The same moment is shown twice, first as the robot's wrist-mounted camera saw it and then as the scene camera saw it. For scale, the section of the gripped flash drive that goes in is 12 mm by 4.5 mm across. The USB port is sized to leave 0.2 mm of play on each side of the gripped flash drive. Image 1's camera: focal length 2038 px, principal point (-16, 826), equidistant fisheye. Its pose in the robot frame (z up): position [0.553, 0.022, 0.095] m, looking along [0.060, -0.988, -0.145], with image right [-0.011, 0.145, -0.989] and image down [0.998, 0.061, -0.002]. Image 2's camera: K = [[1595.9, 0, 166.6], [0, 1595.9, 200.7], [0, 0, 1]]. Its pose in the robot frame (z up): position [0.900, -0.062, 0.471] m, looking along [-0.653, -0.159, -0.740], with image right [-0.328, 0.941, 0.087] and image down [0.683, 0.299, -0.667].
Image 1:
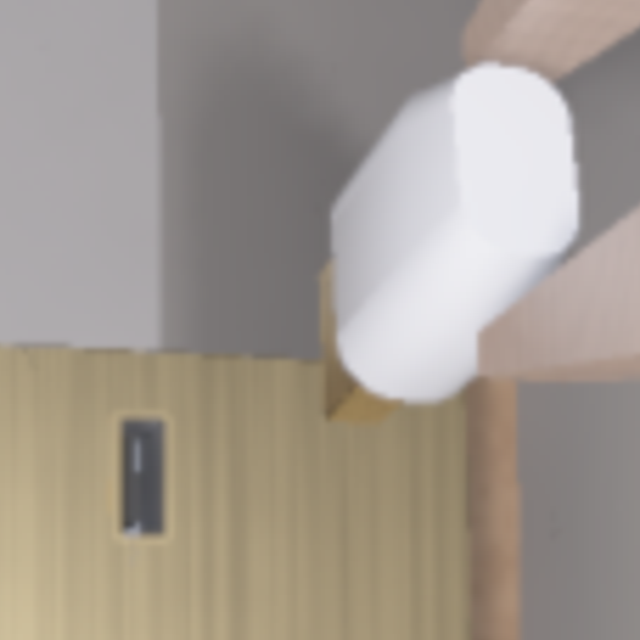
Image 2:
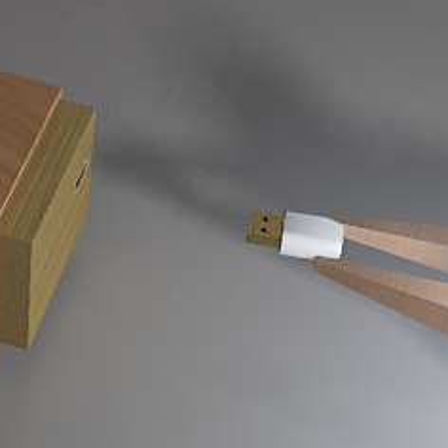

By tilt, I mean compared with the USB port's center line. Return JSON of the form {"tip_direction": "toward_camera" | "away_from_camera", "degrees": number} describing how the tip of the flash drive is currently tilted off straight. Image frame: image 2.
{"tip_direction": "toward_camera", "degrees": 5}
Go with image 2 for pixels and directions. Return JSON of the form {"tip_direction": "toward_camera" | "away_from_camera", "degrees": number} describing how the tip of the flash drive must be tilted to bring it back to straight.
{"tip_direction": "away_from_camera", "degrees": 5}
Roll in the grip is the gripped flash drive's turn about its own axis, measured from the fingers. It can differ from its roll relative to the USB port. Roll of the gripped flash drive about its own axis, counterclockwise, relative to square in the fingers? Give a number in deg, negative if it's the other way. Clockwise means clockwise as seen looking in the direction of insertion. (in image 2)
-2
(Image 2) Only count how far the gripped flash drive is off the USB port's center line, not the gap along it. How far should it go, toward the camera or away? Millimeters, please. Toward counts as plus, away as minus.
+1.2 mm
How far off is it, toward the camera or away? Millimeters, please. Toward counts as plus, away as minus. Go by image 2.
-1.2 mm
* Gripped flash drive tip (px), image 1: (349, 349)
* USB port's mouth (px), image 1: (142, 476)
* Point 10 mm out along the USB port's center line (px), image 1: (164, 461)
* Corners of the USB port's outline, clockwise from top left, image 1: (119, 417), (165, 419), (166, 536), (119, 534)
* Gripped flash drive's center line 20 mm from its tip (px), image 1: (440, 245)
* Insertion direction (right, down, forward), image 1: [-0.14, -0.01, 0.99]
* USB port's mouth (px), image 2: (80, 176)
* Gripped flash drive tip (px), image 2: (247, 226)
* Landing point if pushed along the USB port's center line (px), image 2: (80, 180)
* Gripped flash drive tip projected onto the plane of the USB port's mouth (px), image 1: (158, 478)
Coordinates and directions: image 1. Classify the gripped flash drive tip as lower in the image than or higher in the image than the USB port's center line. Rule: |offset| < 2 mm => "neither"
neither
